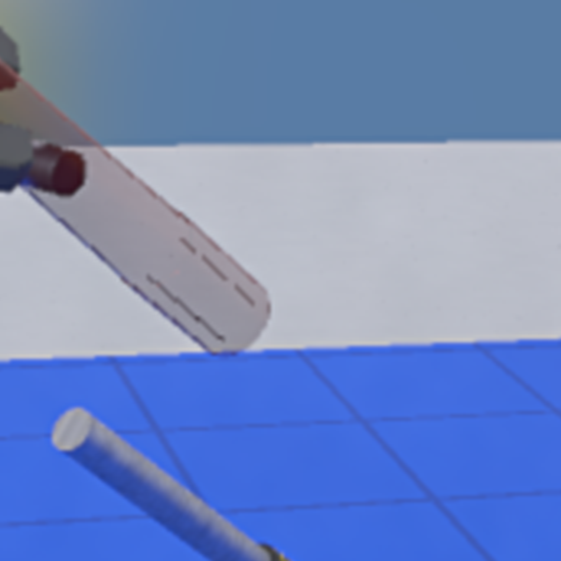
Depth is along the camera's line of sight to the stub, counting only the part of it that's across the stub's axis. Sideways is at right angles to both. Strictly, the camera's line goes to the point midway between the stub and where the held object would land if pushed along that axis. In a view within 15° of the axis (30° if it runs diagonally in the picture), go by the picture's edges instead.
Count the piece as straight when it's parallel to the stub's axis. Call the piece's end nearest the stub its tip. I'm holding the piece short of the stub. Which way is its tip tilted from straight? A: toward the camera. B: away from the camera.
B
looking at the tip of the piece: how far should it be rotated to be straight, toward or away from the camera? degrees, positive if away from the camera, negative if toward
-2°
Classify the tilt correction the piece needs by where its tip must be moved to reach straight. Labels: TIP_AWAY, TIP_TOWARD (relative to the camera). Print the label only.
TIP_TOWARD
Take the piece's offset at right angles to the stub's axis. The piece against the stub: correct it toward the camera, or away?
away
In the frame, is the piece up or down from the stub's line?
It's up from the line in the frame.
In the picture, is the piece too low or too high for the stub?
It's too high in the picture.
